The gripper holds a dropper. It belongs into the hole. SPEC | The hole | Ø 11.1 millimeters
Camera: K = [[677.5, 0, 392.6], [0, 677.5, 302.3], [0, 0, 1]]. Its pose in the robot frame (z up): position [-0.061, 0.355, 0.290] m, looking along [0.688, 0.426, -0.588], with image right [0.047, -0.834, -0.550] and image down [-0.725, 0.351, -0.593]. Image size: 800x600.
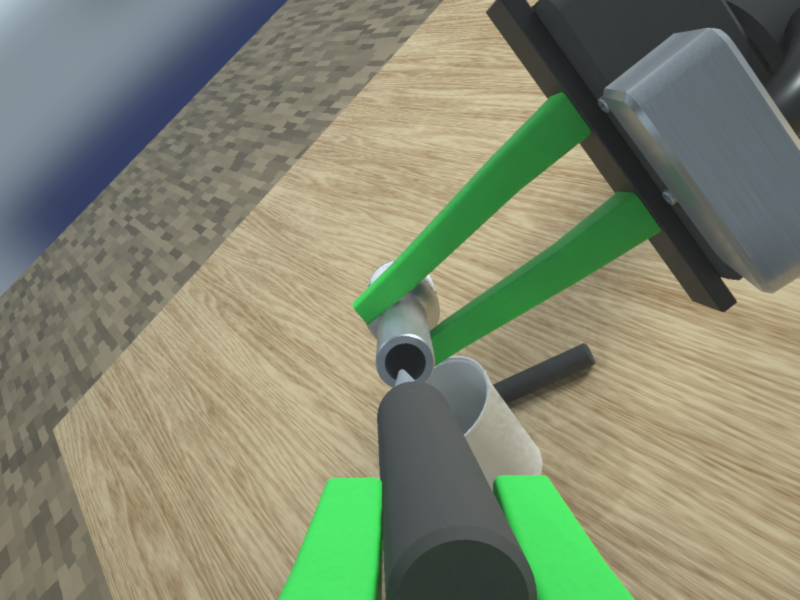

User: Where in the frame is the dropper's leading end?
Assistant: [402, 373]
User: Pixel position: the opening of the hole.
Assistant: [405, 362]
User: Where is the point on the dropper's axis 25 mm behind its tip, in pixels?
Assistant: [407, 393]
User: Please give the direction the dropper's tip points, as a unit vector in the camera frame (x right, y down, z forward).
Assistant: [-0.04, -0.08, 1.00]
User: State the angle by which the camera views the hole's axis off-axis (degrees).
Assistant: 18
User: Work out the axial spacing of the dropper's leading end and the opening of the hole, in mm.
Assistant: 0
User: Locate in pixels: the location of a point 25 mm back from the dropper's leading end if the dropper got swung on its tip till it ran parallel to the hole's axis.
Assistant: [403, 409]
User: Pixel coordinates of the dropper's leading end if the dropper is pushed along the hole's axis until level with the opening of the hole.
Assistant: [402, 373]
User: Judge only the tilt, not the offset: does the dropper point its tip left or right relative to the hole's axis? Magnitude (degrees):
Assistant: 2° left
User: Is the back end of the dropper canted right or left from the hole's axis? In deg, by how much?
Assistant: 2° right
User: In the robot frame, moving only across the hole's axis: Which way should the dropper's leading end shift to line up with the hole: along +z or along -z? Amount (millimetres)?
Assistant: 2 mm +z
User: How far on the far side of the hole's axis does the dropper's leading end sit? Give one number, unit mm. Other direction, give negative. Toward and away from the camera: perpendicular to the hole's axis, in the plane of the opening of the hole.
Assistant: 3
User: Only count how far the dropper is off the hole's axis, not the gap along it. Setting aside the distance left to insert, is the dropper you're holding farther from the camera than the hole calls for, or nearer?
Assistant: Farther
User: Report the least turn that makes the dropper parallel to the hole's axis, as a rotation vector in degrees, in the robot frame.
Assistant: [-1, -6, -6]
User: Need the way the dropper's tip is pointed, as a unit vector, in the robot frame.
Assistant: [0.74, 0.43, -0.52]
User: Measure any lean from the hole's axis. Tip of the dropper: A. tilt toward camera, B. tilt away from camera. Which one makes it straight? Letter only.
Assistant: A
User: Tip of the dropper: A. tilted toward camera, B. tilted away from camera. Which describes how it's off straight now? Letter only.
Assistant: B
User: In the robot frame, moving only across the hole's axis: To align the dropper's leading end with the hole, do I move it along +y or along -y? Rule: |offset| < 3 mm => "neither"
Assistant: neither
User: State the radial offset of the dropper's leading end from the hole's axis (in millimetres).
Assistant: 3
